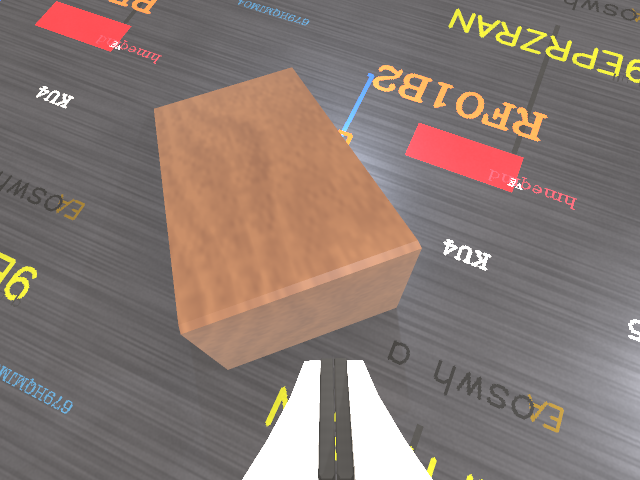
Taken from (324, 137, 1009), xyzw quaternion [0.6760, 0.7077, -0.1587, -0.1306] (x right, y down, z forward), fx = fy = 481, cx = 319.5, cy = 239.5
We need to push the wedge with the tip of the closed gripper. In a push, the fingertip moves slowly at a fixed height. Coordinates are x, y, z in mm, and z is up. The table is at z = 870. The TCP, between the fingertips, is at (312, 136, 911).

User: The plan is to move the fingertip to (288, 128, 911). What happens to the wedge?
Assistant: It slides along with almost no turn.
